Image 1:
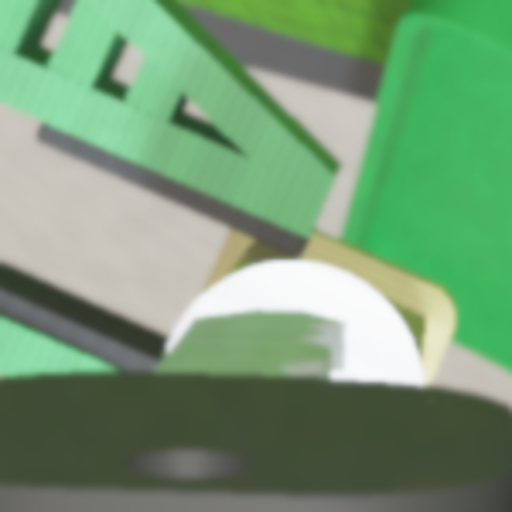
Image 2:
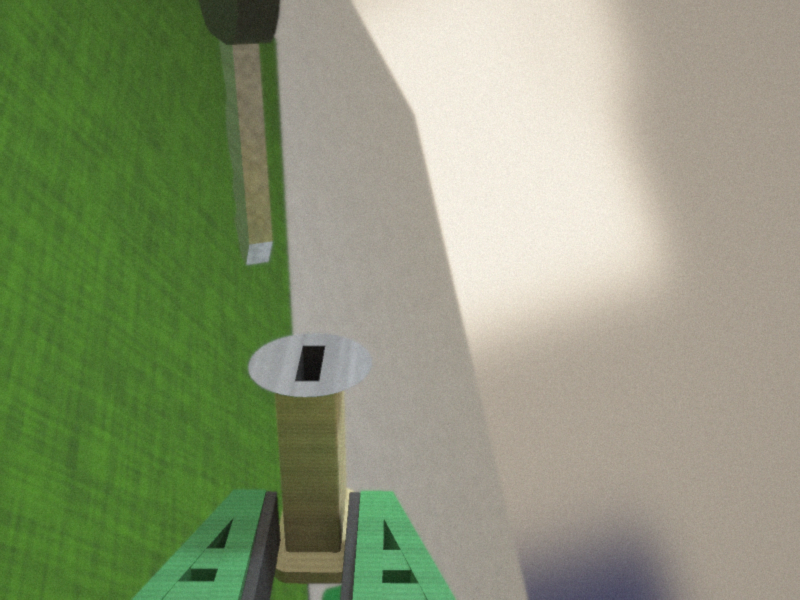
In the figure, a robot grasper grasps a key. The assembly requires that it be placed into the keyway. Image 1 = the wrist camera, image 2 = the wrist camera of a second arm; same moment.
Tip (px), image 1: [279, 333]
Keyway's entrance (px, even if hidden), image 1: [290, 396]
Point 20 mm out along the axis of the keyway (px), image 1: [254, 484]
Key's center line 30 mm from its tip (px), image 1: [209, 471]
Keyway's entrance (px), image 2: [310, 363]
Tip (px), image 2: [254, 259]
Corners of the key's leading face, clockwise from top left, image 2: [241, 256], [263, 253], [268, 261], [246, 264]
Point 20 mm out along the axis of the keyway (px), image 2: [302, 180]
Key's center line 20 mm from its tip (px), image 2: [237, 42]
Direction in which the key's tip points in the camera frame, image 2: [-0.01, 0.89, 0.45]
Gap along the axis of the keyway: 12.6 mm
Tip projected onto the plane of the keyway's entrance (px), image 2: [263, 370]
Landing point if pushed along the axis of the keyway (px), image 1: [300, 293]
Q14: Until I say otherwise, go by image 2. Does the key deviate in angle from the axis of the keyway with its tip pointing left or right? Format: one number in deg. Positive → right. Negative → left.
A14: 0
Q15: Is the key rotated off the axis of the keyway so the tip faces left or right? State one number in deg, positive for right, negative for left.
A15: 0
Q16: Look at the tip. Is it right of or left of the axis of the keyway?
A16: Left
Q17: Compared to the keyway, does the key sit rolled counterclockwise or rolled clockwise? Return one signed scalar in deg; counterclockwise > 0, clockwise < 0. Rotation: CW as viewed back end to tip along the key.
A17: 22
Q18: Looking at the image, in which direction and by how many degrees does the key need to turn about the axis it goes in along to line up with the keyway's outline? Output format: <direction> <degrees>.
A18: clockwise 22
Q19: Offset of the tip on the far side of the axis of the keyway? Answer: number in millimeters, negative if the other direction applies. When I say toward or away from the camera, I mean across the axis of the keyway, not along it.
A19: -0.8
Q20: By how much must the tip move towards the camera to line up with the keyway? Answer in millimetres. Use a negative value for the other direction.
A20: -0.8
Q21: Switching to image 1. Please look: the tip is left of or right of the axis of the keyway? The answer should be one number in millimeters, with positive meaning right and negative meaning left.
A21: 0.4
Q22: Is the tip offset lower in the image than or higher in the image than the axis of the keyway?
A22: Higher
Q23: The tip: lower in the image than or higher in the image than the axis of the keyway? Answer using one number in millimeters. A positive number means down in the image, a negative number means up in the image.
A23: -5.0
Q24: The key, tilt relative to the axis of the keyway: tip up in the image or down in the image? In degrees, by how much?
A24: 0°
